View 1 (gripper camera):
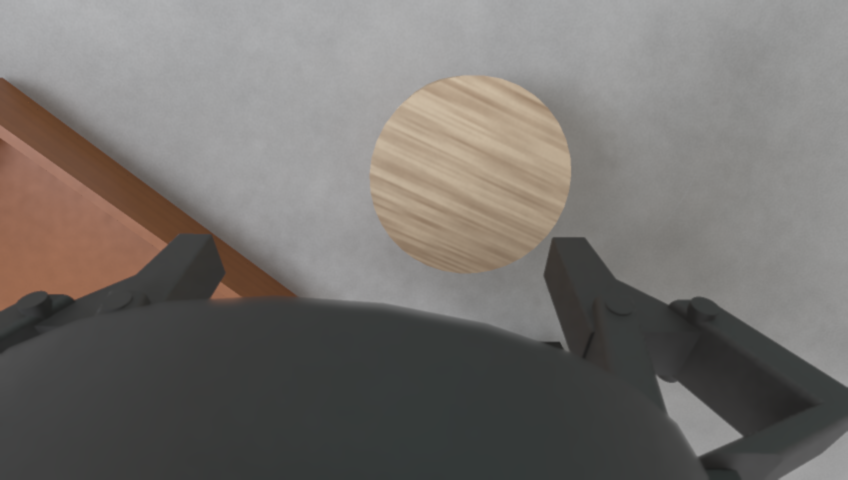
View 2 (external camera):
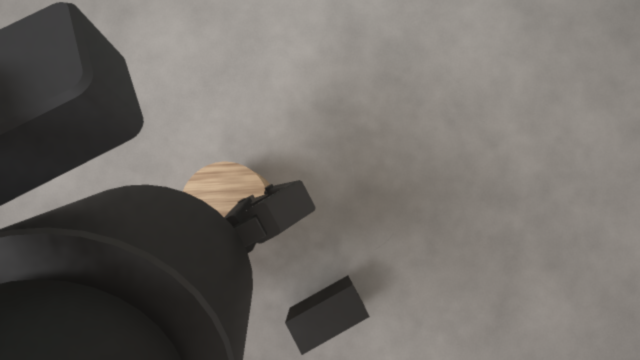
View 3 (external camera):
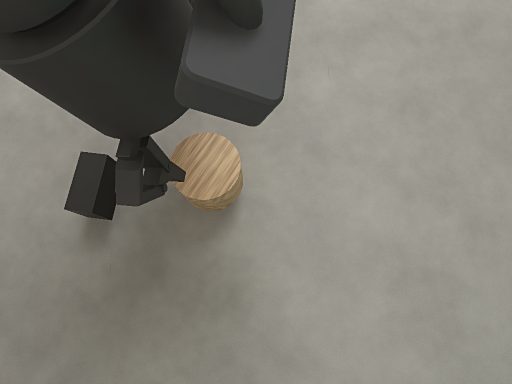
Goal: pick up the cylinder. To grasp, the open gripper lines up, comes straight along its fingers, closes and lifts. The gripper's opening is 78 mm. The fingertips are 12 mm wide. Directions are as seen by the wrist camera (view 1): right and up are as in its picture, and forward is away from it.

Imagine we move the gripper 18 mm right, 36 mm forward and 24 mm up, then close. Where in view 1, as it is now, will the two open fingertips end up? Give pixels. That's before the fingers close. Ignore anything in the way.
(328, 177) and (568, 179)

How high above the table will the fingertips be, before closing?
29 mm

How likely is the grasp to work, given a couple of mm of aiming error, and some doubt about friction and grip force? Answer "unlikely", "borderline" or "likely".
likely
